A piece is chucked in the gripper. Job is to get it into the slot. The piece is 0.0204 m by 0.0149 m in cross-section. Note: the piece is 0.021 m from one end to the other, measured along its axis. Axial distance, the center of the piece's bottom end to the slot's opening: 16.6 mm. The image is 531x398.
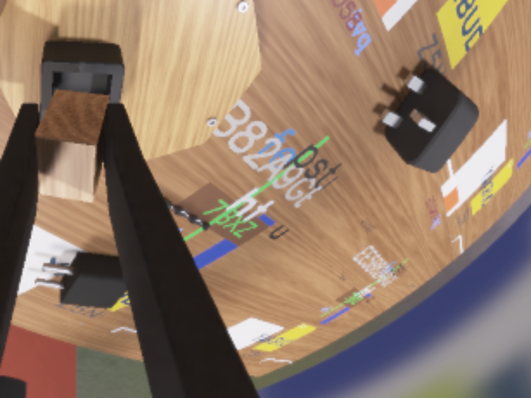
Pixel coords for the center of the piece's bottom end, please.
(82, 121)

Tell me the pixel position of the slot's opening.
(80, 104)

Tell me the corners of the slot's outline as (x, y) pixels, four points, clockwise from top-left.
(52, 71), (112, 74), (104, 133), (50, 131)

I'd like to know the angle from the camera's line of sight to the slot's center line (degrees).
36°

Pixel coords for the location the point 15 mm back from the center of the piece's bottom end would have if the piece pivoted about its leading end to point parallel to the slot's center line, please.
(83, 156)

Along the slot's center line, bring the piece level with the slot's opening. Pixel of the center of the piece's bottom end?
(81, 89)

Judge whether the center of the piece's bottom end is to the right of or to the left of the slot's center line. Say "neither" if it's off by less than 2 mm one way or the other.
neither

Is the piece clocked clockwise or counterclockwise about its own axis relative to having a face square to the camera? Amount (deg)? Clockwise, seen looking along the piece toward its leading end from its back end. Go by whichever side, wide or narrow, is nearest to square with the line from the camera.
Counterclockwise, 14°

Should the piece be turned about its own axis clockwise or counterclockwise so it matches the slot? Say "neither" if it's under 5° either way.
neither

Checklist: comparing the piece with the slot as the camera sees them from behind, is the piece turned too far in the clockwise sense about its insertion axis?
No

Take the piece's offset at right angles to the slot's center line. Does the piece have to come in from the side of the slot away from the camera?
No

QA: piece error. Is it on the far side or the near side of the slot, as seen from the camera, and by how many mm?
Near side, 6 mm

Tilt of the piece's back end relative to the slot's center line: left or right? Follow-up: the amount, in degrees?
Left, 12°

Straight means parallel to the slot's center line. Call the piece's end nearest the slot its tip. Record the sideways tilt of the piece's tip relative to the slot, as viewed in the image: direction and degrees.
Right, 12°
